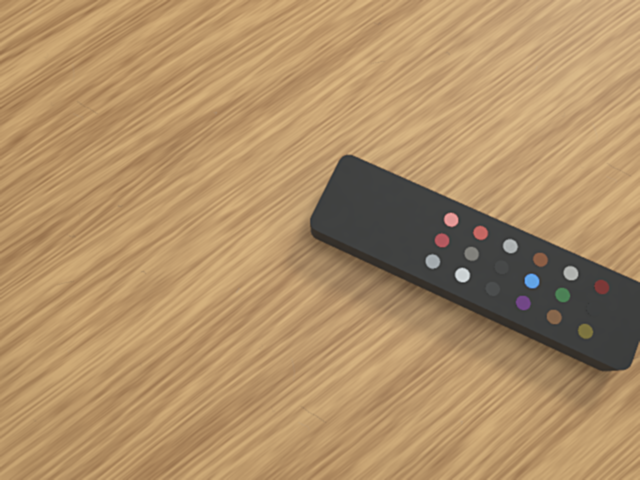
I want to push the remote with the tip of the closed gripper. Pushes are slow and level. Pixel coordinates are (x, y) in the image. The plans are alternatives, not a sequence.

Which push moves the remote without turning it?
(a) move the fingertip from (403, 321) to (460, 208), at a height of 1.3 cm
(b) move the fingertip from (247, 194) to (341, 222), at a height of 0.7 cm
(b)

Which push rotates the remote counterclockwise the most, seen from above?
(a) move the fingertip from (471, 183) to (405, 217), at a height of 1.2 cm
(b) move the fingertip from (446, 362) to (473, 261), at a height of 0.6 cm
(a)

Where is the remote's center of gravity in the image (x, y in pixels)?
(474, 261)

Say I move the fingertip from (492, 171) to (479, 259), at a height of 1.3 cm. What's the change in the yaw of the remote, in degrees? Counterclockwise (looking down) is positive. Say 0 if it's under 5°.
0

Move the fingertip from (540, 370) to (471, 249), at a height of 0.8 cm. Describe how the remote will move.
It slides, and turns counterclockwise by about 10° (seen from above).

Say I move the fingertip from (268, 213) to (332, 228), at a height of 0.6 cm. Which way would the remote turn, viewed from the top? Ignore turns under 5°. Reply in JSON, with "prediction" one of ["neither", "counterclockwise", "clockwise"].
{"prediction": "neither"}

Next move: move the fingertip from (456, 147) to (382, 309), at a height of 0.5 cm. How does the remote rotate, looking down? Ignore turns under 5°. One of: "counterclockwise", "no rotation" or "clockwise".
counterclockwise
